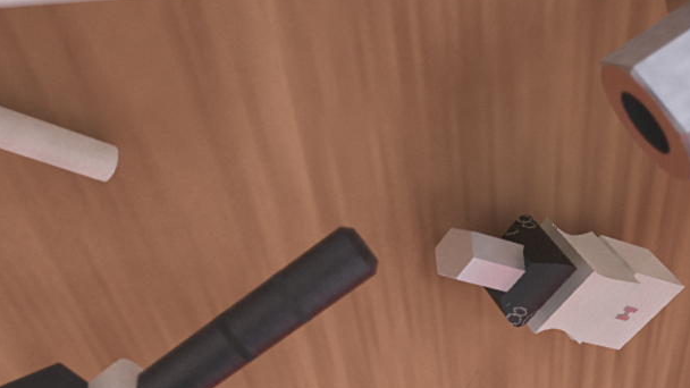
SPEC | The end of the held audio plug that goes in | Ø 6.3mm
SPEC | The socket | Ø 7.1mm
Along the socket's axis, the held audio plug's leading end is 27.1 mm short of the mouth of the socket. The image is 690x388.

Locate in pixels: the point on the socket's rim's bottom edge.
(668, 153)
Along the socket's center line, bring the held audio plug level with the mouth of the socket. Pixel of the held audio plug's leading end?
(606, 85)
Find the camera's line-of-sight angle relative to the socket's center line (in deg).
76°
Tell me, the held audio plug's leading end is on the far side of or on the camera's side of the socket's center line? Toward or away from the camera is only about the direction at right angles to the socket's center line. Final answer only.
far side
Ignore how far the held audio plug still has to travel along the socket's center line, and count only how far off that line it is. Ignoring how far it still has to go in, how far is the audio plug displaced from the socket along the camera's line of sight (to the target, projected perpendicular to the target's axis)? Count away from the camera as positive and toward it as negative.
+3.0 mm
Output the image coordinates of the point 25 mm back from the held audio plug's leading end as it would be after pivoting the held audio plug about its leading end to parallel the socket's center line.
(175, 369)
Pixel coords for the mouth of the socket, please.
(645, 122)
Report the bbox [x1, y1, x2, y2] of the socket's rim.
[620, 91, 670, 154]
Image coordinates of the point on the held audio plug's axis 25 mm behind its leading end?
(182, 376)
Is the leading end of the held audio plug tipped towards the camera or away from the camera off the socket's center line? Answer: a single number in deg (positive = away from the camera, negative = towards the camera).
-1
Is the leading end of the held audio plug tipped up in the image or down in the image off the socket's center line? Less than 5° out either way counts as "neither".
neither
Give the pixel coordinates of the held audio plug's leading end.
(365, 244)
